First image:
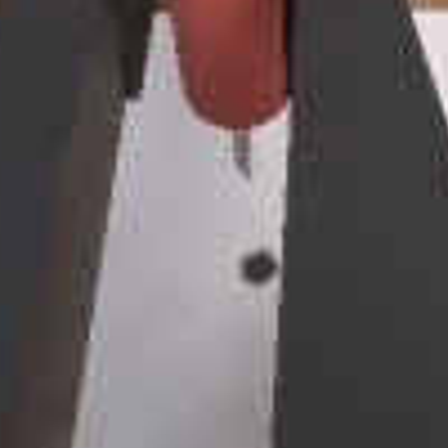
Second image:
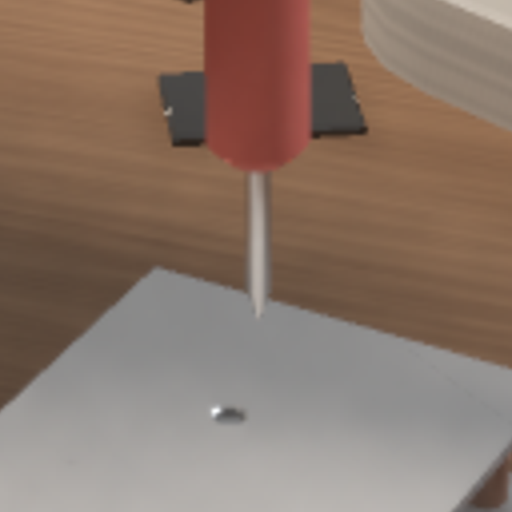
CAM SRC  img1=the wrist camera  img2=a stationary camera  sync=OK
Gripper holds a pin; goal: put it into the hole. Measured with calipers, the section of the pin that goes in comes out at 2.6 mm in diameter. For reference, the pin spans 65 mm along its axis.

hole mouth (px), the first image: [258, 266]
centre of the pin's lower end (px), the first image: [250, 178]
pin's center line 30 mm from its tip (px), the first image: [234, 29]
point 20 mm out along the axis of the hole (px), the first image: [245, 182]
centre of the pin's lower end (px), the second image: [258, 318]
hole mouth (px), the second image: [229, 414]
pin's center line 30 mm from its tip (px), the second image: [257, 67]
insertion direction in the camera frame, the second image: [0.02, 0.77, 0.63]
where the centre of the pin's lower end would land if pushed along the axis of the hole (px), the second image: [257, 422]
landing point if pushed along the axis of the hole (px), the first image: [258, 234]
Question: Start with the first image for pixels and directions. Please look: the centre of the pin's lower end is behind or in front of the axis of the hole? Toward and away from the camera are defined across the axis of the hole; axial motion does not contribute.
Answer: behind
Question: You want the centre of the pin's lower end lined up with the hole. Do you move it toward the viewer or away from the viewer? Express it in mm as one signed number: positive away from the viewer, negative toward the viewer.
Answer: -3
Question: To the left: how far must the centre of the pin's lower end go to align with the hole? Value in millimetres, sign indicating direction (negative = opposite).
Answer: 1
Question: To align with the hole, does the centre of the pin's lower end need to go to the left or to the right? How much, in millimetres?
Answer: left, 1 mm
